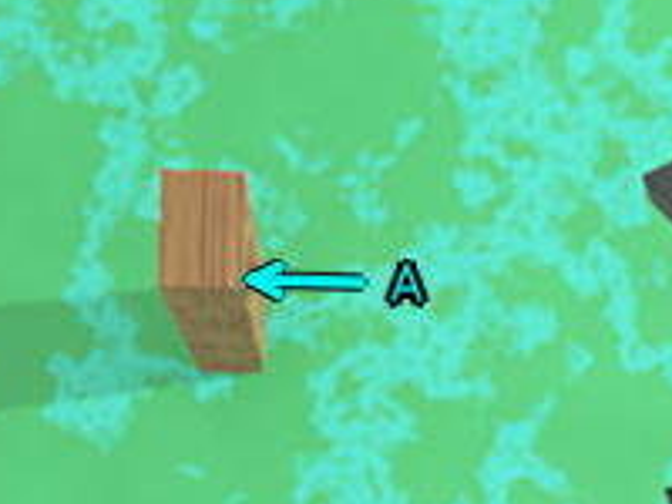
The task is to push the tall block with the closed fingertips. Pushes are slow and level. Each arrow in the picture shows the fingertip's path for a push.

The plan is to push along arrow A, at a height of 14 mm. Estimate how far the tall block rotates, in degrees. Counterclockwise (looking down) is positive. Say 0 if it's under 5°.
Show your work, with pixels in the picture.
The push goes from (360, 282) to (251, 279).
In the picture, it goes mostly left.
The center of mass is at (219, 285). Projected to the push's height, it's at (230, 319).
The push's line passes above the center of mass.
Pushing left, above the center of mass, turns it counterclockwise.
Answer: 21
